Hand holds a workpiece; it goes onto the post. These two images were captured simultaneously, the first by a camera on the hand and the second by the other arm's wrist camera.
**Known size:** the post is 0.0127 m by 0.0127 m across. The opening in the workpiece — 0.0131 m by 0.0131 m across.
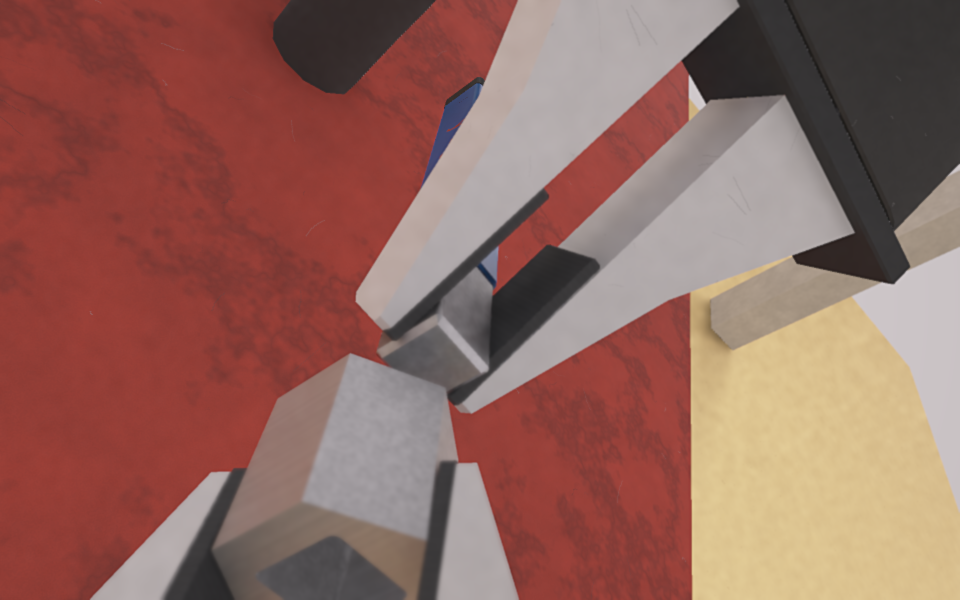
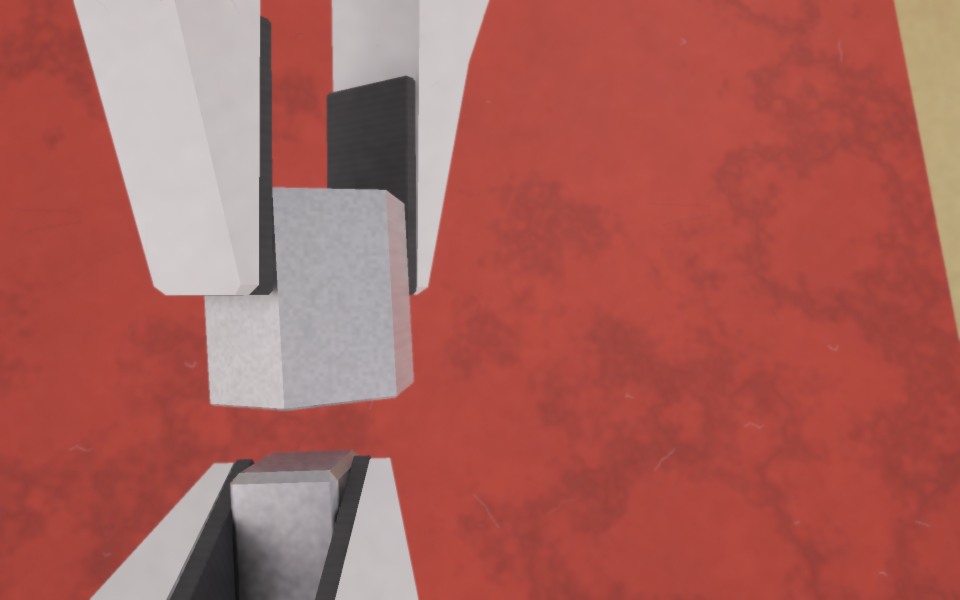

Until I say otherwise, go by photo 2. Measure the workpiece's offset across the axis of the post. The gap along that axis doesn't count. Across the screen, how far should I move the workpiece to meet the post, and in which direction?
2.9 mm to the left
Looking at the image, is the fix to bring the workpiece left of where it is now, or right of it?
The fix is to bring it left.
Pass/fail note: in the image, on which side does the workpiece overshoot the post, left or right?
Right
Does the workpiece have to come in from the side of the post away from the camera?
Yes
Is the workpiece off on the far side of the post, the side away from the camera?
Yes
